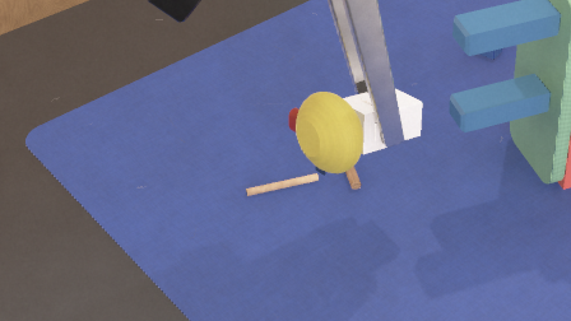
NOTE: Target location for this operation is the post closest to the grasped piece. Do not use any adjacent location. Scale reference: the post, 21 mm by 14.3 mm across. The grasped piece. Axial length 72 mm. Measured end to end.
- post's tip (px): (454, 114)
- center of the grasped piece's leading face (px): (406, 111)
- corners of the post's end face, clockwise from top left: (449, 99), (461, 115), (460, 129), (449, 112)
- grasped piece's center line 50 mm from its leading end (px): (339, 130)
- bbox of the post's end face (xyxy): [449, 99, 461, 129]
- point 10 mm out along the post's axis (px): (439, 117)
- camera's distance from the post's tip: 65.7 cm
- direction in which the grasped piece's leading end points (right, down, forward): [0.80, -0.27, 0.53]

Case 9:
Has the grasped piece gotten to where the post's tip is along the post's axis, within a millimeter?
no
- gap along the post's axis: 27.8 mm
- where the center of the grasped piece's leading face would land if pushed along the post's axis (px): (448, 100)
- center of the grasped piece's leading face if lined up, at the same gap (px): (412, 124)

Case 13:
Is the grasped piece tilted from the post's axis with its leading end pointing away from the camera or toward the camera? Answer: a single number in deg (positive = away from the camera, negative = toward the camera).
+19.9

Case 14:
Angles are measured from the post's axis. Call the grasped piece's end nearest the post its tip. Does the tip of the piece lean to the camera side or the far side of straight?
It leans to the far side, by 19.9°.

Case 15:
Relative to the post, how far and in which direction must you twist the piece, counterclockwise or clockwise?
Twist it 12.9° clockwise.

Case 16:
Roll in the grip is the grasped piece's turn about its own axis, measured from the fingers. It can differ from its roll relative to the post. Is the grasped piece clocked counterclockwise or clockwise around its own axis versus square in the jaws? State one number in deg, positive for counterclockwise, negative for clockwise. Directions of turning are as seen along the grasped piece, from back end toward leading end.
+4.4

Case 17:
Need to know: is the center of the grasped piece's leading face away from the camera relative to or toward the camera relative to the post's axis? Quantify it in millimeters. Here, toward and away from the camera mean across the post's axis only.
Unclear from this view: probably between 3.0 mm toward and 7.0 mm away. I'd look again from closer, or from another side.

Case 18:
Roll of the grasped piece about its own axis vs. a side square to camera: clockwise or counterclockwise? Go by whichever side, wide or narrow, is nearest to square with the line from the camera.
clockwise
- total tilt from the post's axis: 20.0°
